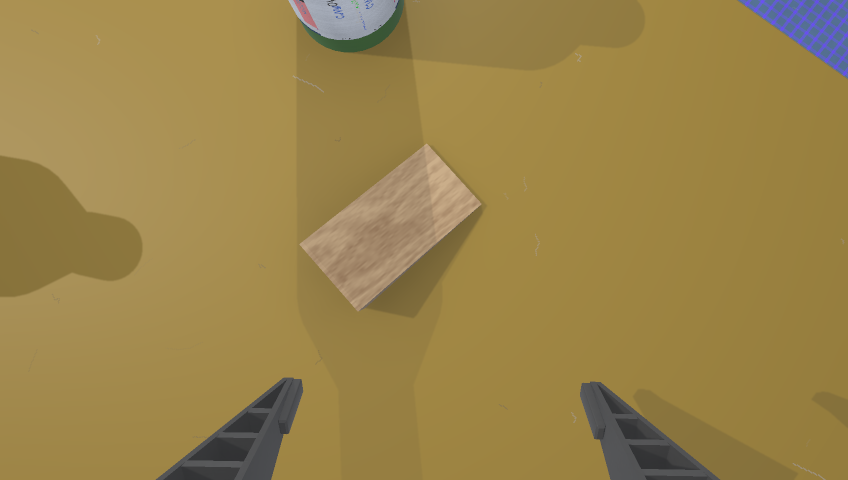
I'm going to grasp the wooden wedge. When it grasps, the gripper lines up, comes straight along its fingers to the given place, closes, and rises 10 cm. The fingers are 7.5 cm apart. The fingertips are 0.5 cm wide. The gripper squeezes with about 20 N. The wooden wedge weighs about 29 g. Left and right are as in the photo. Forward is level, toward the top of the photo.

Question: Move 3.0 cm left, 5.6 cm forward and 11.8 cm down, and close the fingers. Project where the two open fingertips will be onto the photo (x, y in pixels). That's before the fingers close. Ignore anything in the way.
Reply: (308, 222) and (455, 222)

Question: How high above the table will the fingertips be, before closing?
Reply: 0.9 cm

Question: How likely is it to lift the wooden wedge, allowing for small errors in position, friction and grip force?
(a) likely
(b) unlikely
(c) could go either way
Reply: b
